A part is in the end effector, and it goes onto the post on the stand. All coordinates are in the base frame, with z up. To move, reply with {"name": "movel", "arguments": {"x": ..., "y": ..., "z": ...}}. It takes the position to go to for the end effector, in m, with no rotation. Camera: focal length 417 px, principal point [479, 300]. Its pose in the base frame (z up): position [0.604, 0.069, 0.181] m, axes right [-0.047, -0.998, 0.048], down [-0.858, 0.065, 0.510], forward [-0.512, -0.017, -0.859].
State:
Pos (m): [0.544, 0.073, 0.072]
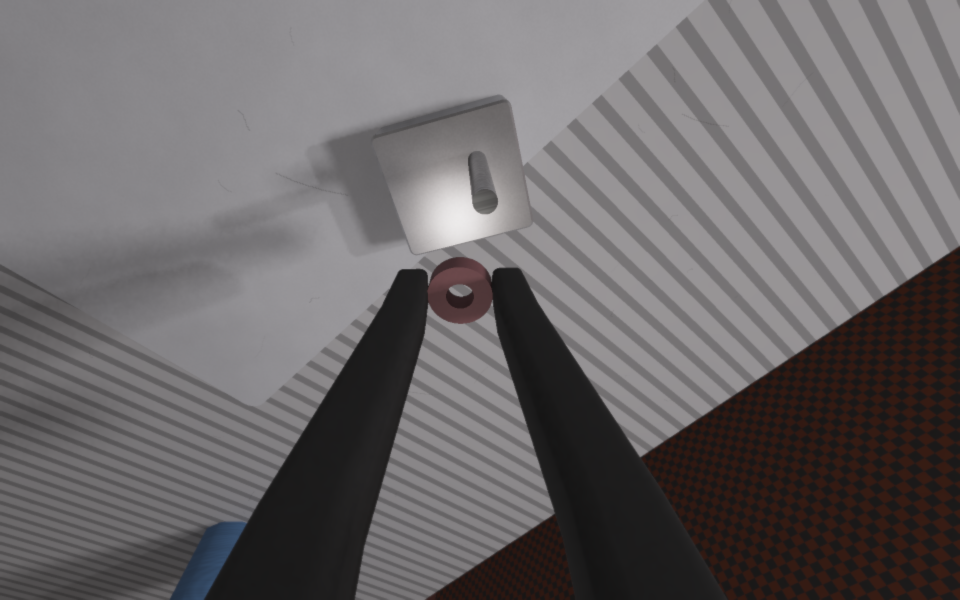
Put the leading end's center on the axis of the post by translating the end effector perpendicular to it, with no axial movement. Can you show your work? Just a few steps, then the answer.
Now at [0.544, 0.073, 0.072]
Move by [0.024, -0.009, 0.000]
x: 0.544 + 0.024 = 0.568
y: 0.073 - 0.009 = 0.064
z: 0.072 + 0.000 = 0.072
Answer: {"name": "movel", "arguments": {"x": 0.568, "y": 0.064, "z": 0.072}}
